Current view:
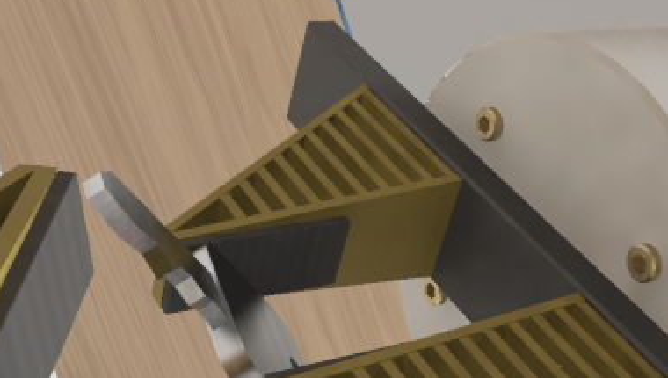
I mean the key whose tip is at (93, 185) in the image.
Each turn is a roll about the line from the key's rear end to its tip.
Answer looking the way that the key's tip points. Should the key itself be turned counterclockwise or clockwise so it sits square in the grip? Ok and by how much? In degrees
10° clockwise
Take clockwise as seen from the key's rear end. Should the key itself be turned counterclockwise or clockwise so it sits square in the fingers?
clockwise
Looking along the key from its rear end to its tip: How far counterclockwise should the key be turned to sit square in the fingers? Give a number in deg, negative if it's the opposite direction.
-10
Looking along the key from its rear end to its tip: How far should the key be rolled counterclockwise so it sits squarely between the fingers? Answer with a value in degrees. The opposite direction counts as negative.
-10
